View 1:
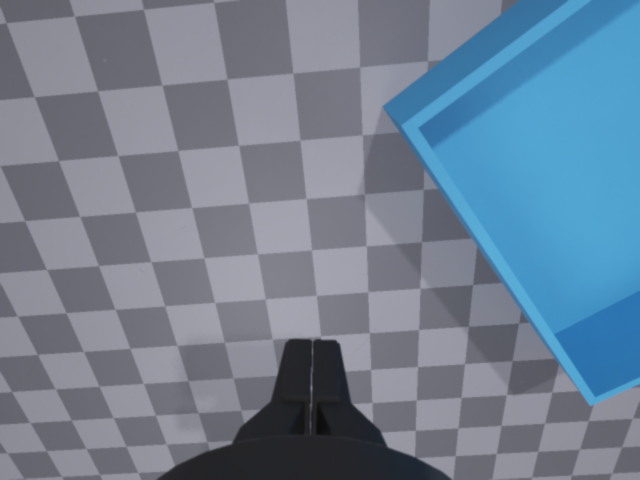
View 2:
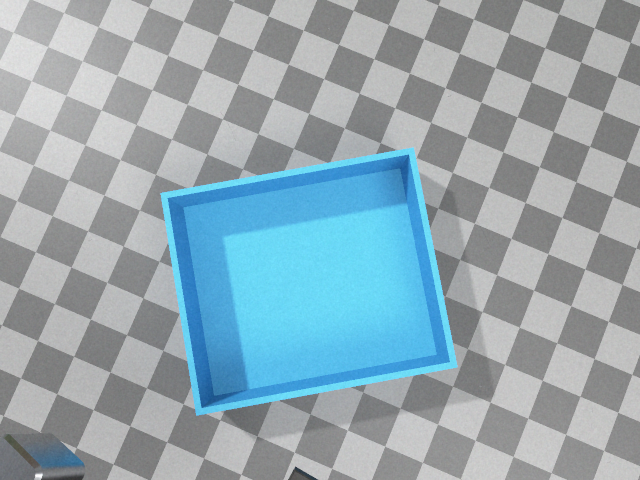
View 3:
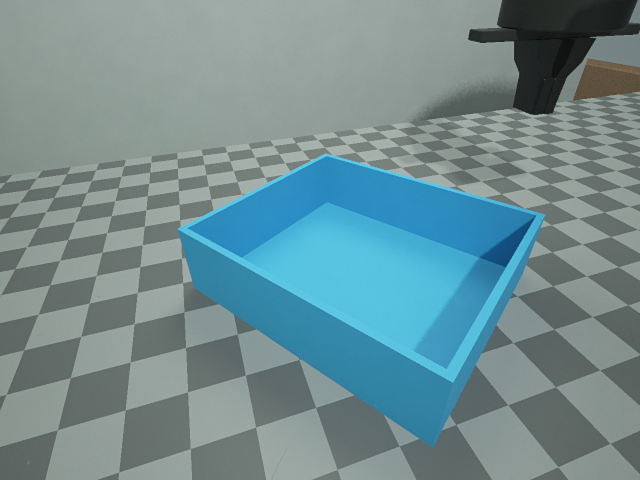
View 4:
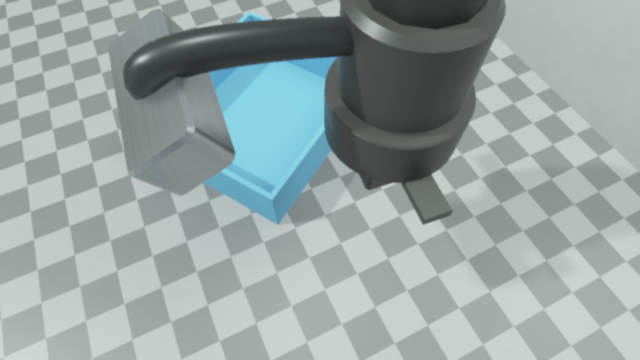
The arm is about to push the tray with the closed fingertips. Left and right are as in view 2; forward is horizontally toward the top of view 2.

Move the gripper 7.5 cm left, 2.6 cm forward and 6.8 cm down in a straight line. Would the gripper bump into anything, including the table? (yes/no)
no
